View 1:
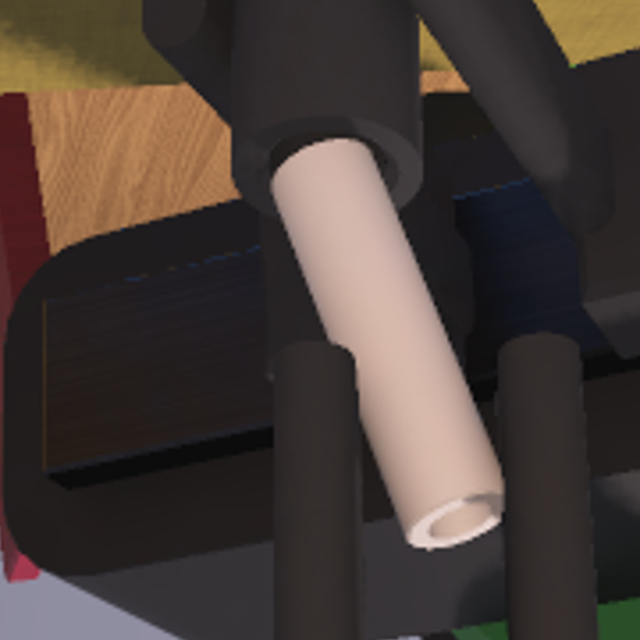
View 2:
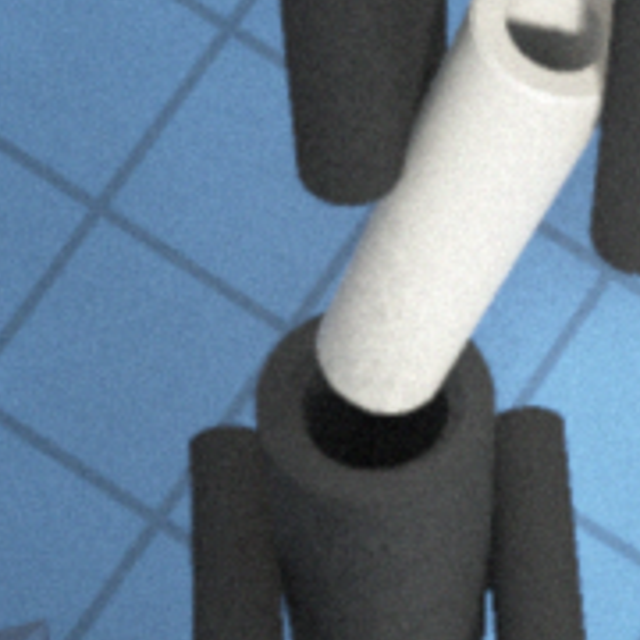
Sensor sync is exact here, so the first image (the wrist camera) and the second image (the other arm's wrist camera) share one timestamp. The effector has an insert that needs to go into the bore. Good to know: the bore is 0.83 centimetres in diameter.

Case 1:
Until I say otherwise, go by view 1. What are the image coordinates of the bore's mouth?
(327, 174)

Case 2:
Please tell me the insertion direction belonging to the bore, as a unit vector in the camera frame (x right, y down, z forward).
[-0.03, -0.93, 0.37]

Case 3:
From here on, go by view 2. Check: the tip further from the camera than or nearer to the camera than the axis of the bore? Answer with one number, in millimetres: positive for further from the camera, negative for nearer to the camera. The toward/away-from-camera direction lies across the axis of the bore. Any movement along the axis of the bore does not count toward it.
2

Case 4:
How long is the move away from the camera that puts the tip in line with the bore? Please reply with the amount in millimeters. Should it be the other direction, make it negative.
-2

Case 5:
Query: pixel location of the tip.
(381, 352)

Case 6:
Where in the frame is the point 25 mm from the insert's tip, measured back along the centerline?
(533, 67)

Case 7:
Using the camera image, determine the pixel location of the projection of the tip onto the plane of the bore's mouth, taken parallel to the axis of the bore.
(382, 368)

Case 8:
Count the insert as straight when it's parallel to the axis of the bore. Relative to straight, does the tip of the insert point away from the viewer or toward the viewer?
away

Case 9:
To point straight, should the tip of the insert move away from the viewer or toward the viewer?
toward

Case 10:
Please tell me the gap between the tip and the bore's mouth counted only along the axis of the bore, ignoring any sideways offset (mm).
1 mm

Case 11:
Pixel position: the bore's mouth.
(374, 399)

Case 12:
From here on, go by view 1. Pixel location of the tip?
(322, 174)

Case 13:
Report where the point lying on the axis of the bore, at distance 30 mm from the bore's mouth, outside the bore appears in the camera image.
(332, 570)

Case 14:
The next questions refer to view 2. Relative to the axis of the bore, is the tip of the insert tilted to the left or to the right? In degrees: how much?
left, 17°

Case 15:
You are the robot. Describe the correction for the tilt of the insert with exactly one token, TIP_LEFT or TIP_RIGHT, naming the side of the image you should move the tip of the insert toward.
TIP_RIGHT

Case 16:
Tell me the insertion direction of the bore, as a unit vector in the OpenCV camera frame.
[0.04, 0.43, 0.90]

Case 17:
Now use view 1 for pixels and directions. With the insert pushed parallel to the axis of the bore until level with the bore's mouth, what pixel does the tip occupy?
(322, 156)

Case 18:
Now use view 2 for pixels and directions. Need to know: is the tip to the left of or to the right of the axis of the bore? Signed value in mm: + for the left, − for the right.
-1

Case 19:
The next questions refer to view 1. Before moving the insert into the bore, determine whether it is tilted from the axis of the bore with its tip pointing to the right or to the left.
left
